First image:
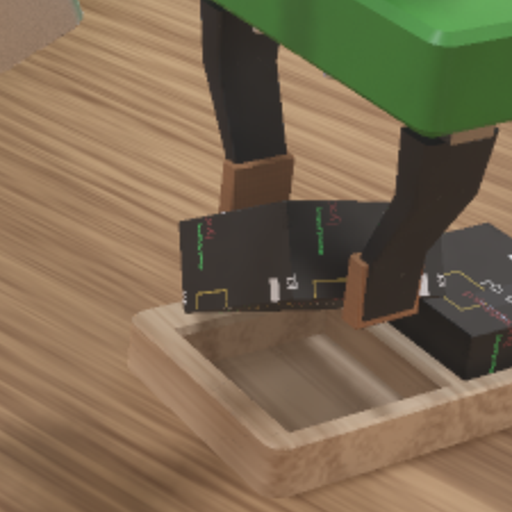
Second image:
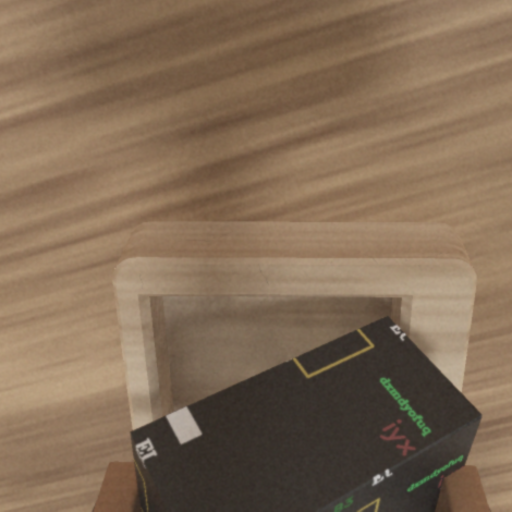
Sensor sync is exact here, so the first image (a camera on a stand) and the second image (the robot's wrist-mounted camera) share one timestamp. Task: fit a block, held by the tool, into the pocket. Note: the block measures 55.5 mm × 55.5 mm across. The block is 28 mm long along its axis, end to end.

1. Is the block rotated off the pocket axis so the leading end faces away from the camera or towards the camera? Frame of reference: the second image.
towards
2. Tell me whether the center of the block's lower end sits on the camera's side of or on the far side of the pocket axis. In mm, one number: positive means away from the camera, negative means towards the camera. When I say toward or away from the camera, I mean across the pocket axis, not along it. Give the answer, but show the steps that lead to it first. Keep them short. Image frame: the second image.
The second image: leading end at x=266, y=453, pocket at x=276, y=400
The first image: leading end at x=313, y=305, pocket at x=311, y=356
Let g be the gap along the axis, d the offset away from the second image's camera, and s the offset to the right in the second image
s ≈ -1.8 mm
In the second image it looks 10.8 mm out along the axis: 0.68 g + 0.73 d + 0.01 s = 10.8
In the first image it looks -1.6 mm across the axis (right is positive): 0.79 d - 0.61 s = -1.6
Solving: g = 19.6 mm, d = -3.4 mm
Answer: -3.4
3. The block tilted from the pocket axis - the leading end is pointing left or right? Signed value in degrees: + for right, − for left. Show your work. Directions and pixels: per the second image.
Leading end at x=266, y=453
10 mm back along its center line: x=290, y=492
If it were straight, that would be at x=263, y=492
The difference has a component of 26.9 px right
At about 5.0 px/mm, that's 26.9 / 5.0 = 5.4 mm
Its tail end leans asin(5.4 / 10) = 33° that way, so its leading end points left
Answer: -33
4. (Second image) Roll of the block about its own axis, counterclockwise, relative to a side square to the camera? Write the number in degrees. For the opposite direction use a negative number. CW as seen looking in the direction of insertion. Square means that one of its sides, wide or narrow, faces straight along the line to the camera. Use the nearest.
-19
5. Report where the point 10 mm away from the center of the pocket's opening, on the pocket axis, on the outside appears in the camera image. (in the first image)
x=315, y=327
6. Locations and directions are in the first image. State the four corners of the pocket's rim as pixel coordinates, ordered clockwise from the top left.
x=182, y=330, x=329, y=293, x=443, y=383, x=290, y=427
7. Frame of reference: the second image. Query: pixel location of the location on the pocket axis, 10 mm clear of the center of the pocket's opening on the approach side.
x=275, y=431
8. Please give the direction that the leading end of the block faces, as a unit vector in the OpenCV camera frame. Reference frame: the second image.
[-0.53, -0.52, 0.68]
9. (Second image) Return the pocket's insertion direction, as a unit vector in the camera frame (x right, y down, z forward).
[0.01, -0.43, 0.90]
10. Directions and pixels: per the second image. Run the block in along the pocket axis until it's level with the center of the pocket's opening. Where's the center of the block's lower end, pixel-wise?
x=269, y=388
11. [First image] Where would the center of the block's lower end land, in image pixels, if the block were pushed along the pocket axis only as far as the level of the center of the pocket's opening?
x=305, y=361
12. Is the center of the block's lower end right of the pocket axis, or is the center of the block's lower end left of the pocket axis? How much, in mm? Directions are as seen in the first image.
left, 1.6 mm
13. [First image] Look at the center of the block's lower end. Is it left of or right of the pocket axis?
left
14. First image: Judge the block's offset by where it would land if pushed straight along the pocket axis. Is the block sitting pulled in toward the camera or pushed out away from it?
Pulled in toward the camera, 3.5 mm.
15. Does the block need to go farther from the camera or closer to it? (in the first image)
Farther from the camera, by 3.5 mm.
